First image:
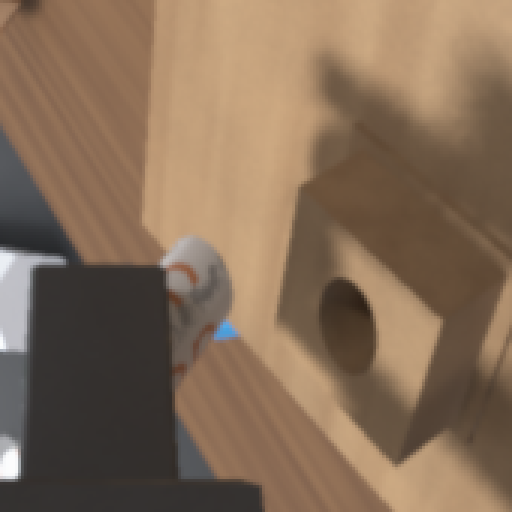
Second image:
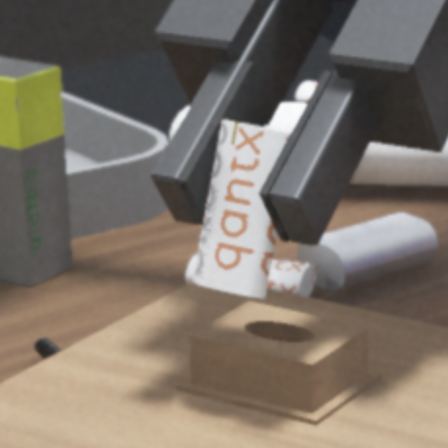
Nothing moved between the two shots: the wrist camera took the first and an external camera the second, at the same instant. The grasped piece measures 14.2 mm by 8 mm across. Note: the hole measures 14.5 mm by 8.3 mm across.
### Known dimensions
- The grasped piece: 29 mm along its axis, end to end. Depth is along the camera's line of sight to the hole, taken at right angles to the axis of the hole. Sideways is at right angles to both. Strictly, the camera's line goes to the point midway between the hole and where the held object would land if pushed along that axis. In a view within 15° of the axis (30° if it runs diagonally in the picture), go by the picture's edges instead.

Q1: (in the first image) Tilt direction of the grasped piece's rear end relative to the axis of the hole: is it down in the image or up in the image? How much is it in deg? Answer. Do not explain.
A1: down, 19 deg

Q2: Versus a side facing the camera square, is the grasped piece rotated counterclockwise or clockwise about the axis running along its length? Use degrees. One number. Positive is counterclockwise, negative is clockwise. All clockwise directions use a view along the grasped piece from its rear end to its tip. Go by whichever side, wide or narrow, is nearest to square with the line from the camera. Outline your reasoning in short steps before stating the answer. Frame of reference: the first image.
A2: Across its tip, its midline runs from (169, 264) to (232, 299)
Square to the camera, that would run from (171, 257) to (230, 306)
So it's rolled about 20° counterclockwise
Final answer: 20

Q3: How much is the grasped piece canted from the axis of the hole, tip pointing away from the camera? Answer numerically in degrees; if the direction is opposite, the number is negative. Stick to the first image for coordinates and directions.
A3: 8

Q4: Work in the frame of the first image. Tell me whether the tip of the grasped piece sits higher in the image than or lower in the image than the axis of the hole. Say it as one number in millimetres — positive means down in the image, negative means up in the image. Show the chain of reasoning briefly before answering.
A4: Tip at (200, 281), hole at (347, 327)
Gap along the axis ≈ 11.2 mm
Pushed straight in, it lands at (278, 235)
Its miss has a component of 114.2 px up in the image
Scale that way ≈ 9.73 px/mm
Offset = 114.2 / 9.73 = 11.7 mm
Final answer: -11.7

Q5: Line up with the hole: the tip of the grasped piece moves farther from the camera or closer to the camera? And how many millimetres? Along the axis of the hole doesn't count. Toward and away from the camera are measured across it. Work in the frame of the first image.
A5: closer, 2.2 mm

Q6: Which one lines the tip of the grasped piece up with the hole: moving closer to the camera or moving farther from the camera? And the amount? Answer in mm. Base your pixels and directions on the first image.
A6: closer, 2.2 mm
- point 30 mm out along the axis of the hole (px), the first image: (119, 479)
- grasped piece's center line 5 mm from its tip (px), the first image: (175, 314)
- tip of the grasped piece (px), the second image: (228, 289)
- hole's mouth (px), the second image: (279, 331)
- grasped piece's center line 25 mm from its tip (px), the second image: (255, 148)
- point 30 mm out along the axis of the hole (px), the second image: (277, 173)
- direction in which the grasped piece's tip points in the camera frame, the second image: [-0.20, 0.97, 0.12]
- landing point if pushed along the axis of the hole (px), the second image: (229, 349)

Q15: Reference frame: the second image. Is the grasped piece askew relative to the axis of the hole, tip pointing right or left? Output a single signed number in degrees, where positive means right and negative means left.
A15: -12

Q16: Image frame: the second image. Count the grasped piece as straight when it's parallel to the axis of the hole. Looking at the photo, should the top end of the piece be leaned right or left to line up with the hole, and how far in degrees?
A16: Left, 12°

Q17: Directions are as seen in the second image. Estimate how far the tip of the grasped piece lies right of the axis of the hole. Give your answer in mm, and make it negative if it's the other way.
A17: -8.9

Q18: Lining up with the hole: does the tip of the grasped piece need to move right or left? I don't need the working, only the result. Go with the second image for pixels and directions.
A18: right
